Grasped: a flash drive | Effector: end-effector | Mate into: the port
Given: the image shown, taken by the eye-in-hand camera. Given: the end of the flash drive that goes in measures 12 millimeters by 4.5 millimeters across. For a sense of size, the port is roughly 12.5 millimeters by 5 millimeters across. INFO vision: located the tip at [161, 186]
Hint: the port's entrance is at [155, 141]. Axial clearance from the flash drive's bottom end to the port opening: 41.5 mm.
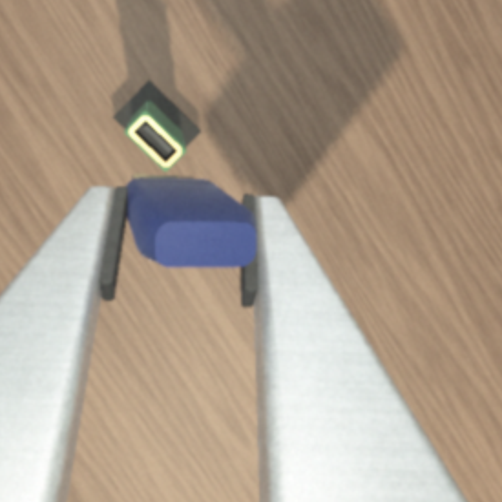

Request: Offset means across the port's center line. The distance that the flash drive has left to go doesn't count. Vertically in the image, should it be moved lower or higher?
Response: Higher
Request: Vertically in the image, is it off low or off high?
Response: Low
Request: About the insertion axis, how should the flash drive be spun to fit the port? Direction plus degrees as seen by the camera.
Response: CW 41°
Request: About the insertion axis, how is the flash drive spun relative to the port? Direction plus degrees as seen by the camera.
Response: CCW 41°
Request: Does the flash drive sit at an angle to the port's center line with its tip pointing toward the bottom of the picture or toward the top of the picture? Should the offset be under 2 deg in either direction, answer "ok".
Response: Down
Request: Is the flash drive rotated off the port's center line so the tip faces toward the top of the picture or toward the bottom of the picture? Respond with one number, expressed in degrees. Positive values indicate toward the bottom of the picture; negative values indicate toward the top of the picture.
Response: 3
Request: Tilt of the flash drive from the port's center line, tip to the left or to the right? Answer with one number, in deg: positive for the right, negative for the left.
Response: -7
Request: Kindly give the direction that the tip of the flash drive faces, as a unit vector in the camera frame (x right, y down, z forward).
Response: [-0.23, -0.02, 0.97]
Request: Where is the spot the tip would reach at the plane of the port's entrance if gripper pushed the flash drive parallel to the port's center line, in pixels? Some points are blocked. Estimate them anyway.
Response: [162, 152]
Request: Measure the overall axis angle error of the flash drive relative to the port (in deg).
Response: 8 deg
